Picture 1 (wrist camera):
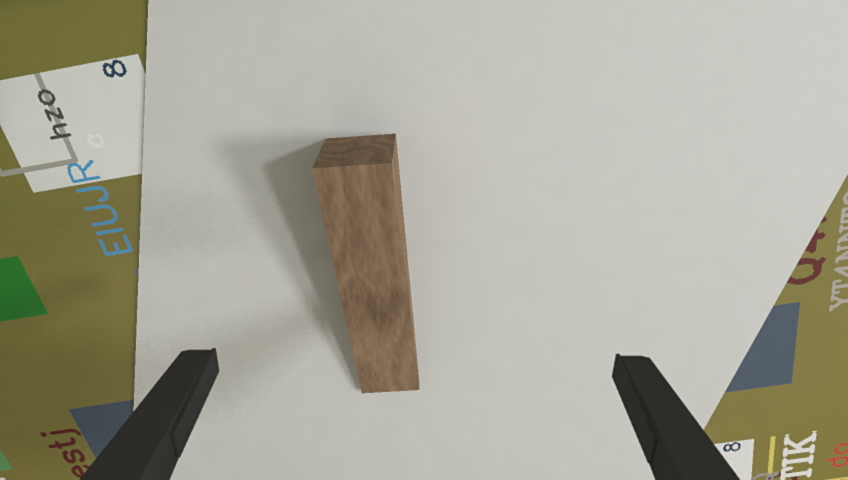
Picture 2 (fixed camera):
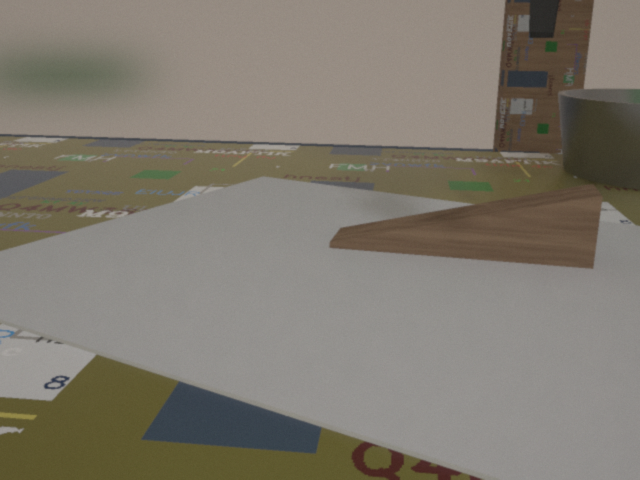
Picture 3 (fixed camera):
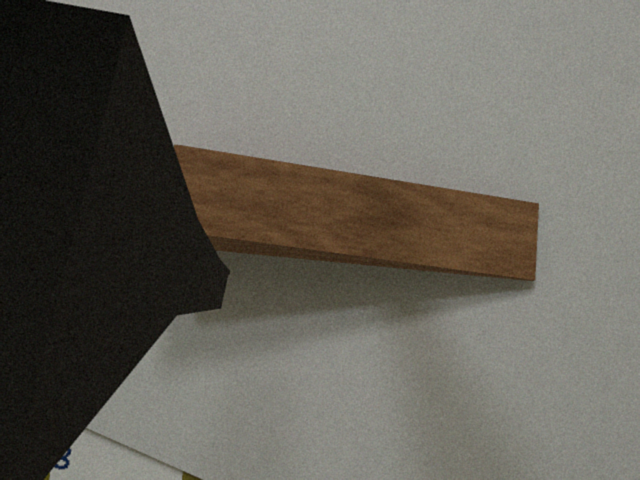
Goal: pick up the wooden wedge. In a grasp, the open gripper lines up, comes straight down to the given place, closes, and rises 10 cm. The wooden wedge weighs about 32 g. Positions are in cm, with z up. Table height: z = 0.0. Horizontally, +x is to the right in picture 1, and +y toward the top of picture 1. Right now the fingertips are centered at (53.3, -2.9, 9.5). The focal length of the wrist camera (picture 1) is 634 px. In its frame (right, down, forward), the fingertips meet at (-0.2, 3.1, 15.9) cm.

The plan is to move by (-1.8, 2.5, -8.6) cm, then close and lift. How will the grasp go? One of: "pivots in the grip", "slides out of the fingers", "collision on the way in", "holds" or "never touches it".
holds

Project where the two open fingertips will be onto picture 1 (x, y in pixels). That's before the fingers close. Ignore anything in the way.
(228, 151) and (508, 155)

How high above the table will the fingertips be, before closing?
0.9 cm

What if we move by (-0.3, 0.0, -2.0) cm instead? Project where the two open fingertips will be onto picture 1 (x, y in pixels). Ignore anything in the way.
(227, 314) and (582, 319)

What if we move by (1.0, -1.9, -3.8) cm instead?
(292, 333) and (604, 338)

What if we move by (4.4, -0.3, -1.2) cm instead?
(394, 341) and (762, 346)
